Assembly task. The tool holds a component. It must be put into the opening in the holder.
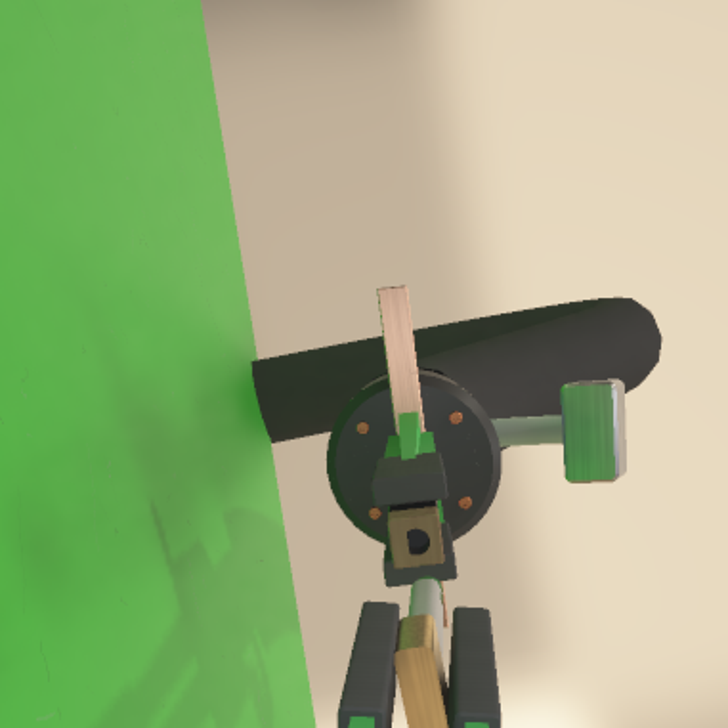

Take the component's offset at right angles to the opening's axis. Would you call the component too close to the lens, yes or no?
No

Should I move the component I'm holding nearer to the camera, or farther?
I should move it nearer.

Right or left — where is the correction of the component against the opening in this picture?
Left

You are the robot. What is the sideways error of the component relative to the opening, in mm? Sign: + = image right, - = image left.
+2.2 mm

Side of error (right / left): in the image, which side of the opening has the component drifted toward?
Right

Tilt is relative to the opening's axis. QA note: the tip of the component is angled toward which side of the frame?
Right

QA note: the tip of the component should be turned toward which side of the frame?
Left
